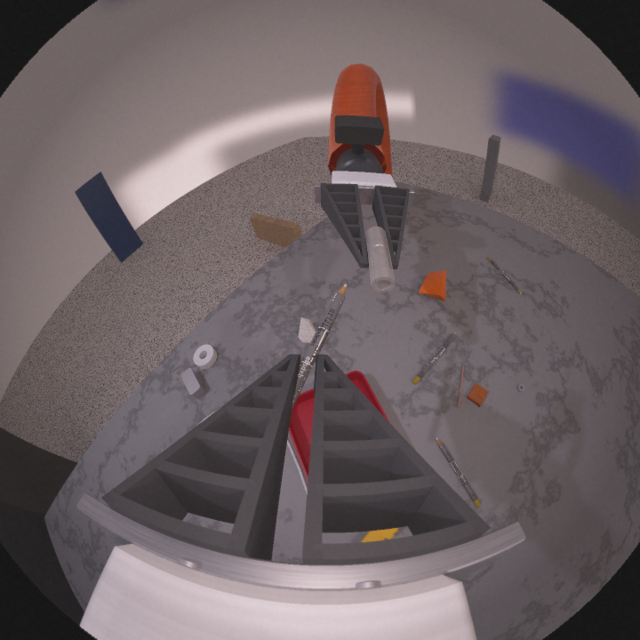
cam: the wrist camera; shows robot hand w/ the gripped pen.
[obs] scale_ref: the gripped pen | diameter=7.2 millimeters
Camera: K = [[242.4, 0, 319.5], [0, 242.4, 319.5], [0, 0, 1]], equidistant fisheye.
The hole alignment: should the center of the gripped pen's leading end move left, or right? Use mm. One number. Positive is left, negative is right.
-24.9
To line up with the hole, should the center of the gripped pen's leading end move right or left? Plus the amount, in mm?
right, 24.9 mm
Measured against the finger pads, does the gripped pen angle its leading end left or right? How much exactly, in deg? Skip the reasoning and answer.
right, 23 degrees
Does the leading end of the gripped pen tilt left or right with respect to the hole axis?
right
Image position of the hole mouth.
(383, 285)
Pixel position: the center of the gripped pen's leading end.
(345, 284)
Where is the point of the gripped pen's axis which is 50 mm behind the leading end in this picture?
(314, 348)
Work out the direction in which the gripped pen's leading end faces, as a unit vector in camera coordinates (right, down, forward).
[0.40, -0.79, 0.46]
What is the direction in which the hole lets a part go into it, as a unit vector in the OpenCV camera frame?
[0.06, -0.85, 0.52]
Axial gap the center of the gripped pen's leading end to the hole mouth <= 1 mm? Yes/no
yes
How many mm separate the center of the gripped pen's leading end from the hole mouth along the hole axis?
0.6 mm
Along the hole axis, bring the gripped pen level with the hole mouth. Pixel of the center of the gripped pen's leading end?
(345, 283)
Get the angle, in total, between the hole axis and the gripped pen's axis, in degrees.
21 degrees
